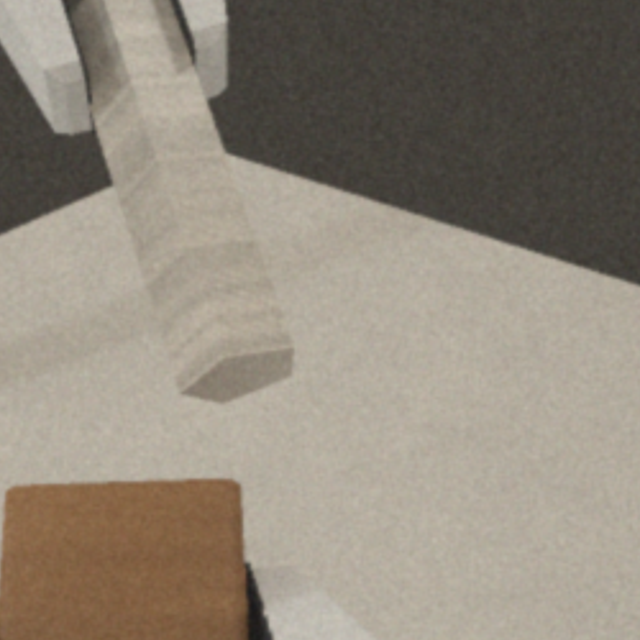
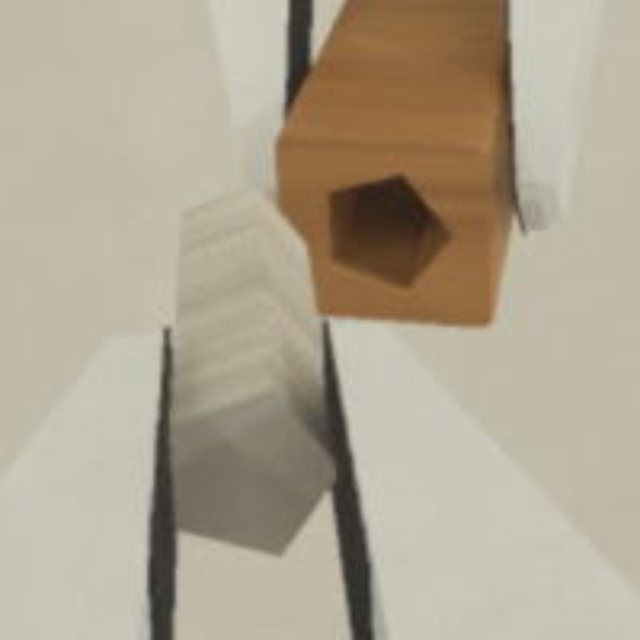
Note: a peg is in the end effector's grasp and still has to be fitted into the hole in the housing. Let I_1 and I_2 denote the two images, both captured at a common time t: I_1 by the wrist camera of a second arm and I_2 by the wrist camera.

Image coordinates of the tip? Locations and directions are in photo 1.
(242, 376)
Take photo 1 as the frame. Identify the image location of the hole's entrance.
(130, 530)
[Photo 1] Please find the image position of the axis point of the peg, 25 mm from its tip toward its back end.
(180, 194)
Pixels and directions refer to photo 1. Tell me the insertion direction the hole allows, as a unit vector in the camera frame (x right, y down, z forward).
[0.00, 0.81, -0.59]
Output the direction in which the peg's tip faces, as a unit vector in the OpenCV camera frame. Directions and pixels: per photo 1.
[0.28, 0.86, -0.43]
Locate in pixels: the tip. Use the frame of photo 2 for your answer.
(238, 247)
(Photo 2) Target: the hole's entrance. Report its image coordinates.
(383, 233)
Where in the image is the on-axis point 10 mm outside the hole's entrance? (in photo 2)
(368, 277)
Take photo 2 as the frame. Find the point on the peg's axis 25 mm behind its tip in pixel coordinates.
(241, 335)
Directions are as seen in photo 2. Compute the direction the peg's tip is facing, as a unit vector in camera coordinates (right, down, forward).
[0.01, -0.14, 0.99]
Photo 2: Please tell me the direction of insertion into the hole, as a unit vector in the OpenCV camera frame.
[0.26, -0.32, 0.91]
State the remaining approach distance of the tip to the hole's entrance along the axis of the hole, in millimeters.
15.9 mm
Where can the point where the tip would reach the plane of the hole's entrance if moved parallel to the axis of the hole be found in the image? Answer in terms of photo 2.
(270, 180)
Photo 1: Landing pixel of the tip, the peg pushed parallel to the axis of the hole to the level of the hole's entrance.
(248, 501)
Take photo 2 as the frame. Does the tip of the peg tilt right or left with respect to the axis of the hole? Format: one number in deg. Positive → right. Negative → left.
-10
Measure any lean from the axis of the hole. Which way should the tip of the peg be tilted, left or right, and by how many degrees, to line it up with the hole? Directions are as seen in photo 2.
Right, 10 degrees
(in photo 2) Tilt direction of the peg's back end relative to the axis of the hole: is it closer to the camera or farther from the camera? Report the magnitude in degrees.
15 degrees closer
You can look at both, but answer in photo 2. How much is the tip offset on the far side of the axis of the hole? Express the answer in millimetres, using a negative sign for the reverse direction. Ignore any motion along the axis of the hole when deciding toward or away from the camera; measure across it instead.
-0.6
